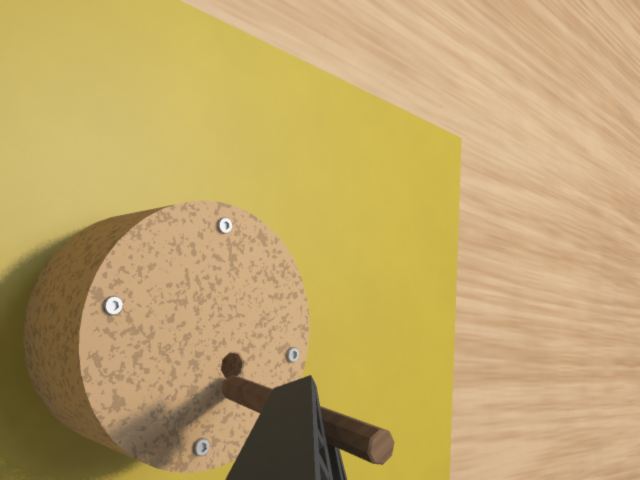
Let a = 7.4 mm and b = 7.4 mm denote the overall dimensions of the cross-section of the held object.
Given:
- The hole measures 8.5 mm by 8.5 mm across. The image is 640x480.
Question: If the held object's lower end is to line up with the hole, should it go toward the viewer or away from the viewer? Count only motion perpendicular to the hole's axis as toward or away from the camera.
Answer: Away

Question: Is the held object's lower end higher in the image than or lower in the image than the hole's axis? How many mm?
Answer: Lower, 6.6 mm

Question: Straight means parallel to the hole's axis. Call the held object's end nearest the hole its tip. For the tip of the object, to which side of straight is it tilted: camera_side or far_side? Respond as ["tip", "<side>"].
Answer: ["tip", "far_side"]

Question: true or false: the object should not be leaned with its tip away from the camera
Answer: true

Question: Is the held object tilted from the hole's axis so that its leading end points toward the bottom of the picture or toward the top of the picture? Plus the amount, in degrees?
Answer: Up, 4°
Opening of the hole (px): x=232, y=366
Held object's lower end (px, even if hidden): x=231, y=387
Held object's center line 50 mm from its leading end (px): x=318, y=421
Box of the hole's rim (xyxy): [221, 352, 243, 379]
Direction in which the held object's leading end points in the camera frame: [-0.56, 0.04, 0.83]

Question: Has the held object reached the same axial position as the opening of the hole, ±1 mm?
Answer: No
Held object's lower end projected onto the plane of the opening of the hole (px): x=224, y=385
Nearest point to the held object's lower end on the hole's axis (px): x=239, y=367
